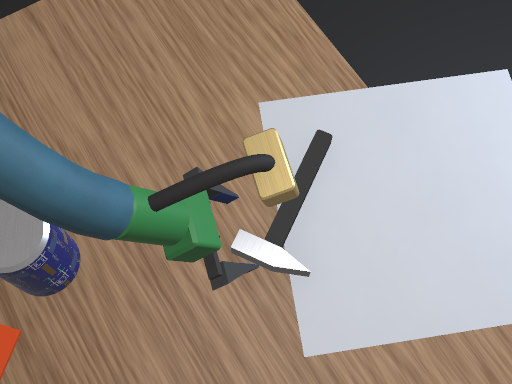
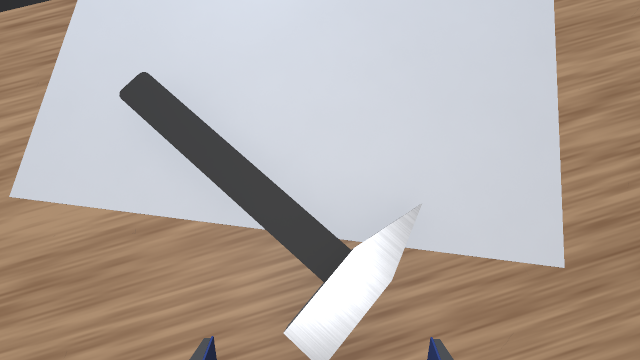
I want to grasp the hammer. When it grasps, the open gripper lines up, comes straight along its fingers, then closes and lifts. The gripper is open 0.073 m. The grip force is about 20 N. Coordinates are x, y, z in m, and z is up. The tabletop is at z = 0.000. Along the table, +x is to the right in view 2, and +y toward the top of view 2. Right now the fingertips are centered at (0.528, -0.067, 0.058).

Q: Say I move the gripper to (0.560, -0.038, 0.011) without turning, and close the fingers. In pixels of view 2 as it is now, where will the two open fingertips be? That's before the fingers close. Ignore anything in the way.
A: (314, 268) and (462, 269)

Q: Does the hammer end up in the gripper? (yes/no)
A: no
